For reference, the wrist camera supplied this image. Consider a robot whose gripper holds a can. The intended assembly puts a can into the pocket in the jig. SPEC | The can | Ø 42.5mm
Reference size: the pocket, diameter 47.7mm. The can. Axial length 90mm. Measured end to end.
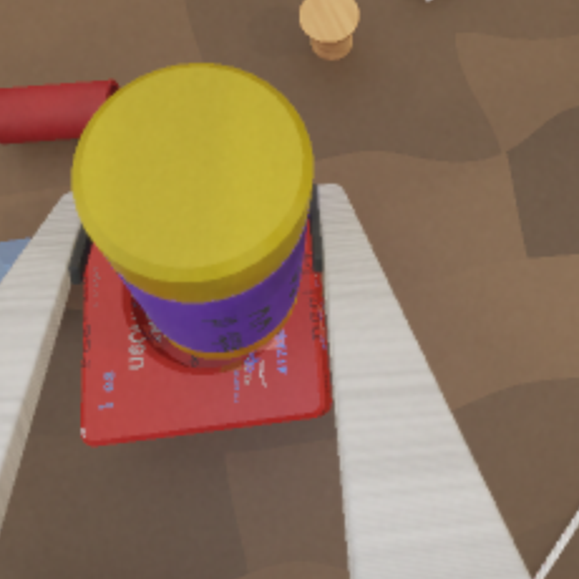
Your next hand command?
Swing the can's back end 6.5 degrees to the left and 5.1 degrees toward the bottom of the picture, pivoting on its leading end. Shift the can 6.3 mm to the left. Then push it straight in.
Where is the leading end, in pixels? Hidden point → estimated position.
(224, 282)
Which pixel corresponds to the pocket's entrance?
(209, 282)
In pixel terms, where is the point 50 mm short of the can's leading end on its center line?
(211, 228)
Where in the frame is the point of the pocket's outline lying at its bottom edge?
(202, 367)
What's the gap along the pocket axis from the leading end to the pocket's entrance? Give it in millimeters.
Unclear when looking along the axis: roughly 0 to 13 mm. A look from the side would settle it.
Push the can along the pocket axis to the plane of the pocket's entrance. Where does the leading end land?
(230, 287)
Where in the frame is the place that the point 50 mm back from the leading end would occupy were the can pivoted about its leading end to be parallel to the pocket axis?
(183, 248)
